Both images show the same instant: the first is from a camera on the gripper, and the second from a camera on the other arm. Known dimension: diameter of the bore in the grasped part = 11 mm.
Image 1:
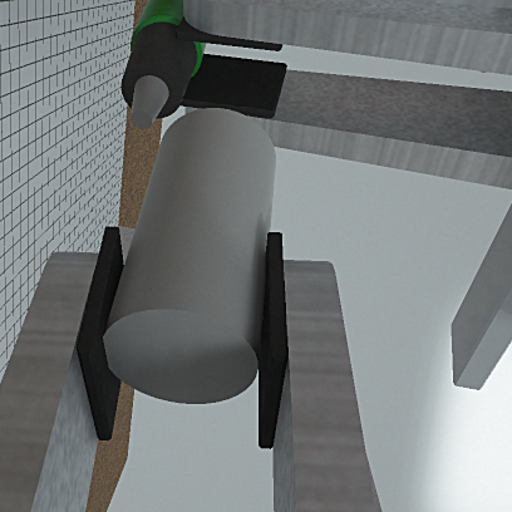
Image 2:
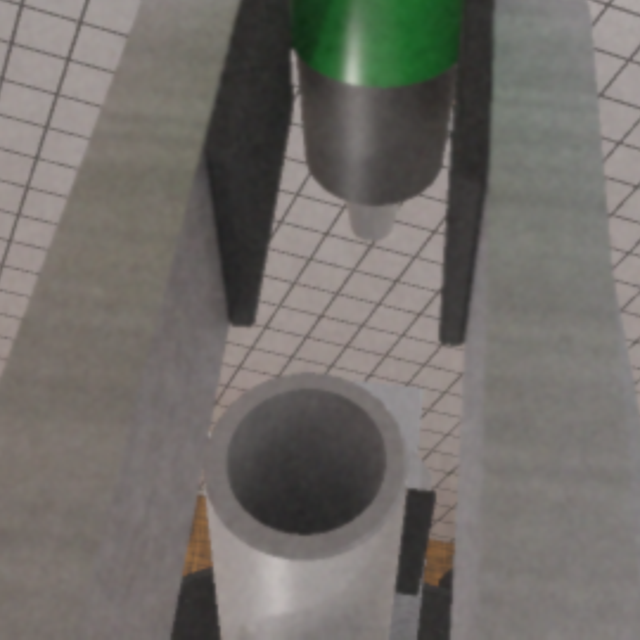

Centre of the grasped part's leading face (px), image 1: (217, 158)
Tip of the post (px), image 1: (141, 120)
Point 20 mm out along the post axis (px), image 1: (105, 217)
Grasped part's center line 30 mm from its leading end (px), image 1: (179, 359)
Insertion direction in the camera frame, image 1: [0.15, -0.76, 0.64]
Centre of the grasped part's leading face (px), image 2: (306, 458)
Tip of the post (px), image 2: (372, 224)
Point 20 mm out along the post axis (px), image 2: (366, 381)
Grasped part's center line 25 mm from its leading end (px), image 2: (305, 614)
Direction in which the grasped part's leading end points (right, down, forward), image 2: [0.05, -0.74, -0.67]
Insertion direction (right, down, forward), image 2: [0.03, -0.73, -0.68]
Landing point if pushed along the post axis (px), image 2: (303, 368)
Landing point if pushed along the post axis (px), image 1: (228, 107)
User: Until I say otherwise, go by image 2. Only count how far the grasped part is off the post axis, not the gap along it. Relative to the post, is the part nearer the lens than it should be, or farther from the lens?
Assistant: Nearer
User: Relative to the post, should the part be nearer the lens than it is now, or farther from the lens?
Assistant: Farther
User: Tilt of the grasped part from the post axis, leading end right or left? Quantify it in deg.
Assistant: Right, 1°
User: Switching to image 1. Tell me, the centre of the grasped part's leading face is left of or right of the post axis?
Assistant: Right
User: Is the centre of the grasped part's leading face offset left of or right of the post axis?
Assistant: Right
